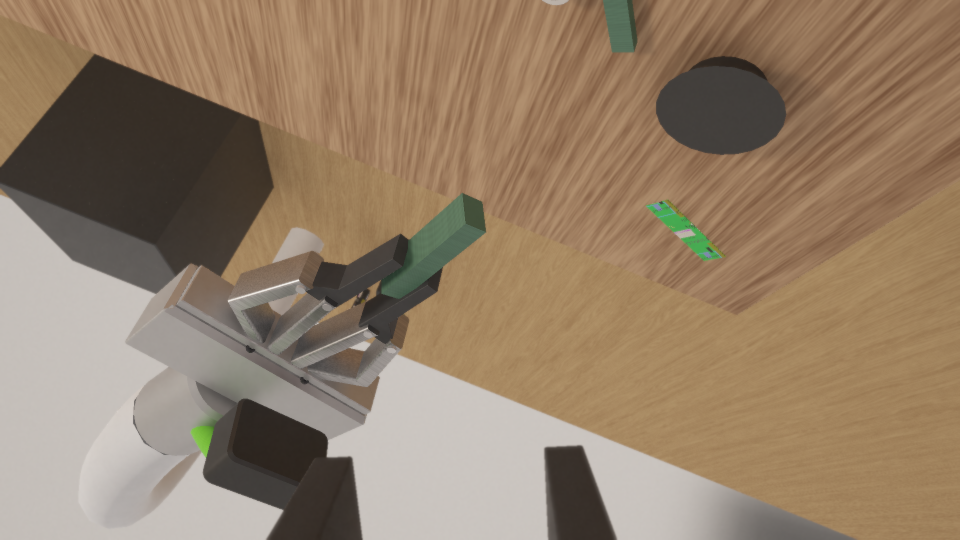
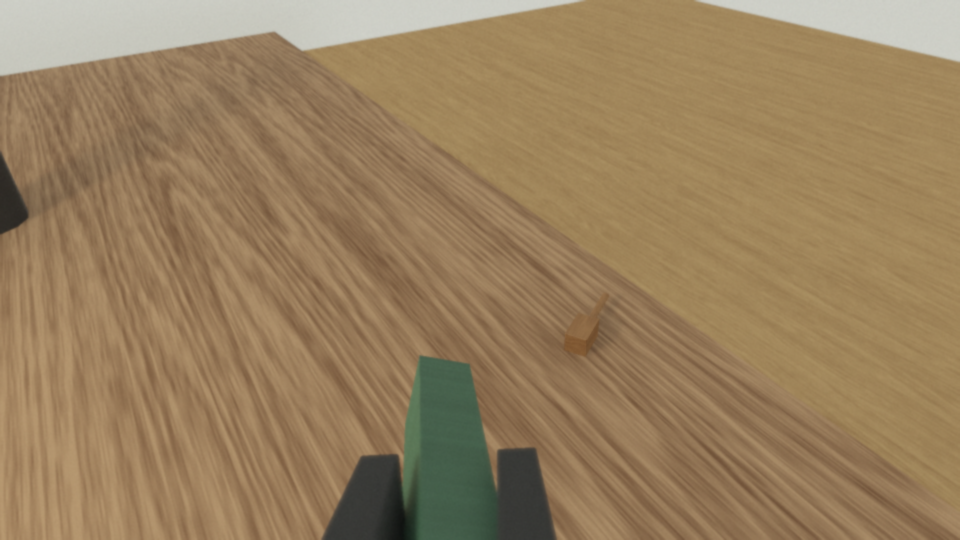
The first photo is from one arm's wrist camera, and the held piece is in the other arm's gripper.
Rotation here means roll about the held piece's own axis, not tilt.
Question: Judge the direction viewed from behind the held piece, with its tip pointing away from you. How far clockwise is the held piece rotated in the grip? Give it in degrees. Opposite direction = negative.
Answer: 16
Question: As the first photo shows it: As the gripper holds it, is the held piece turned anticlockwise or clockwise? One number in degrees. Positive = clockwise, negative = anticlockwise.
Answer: -16
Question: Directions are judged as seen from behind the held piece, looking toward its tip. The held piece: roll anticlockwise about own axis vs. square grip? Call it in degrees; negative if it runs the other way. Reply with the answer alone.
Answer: -16
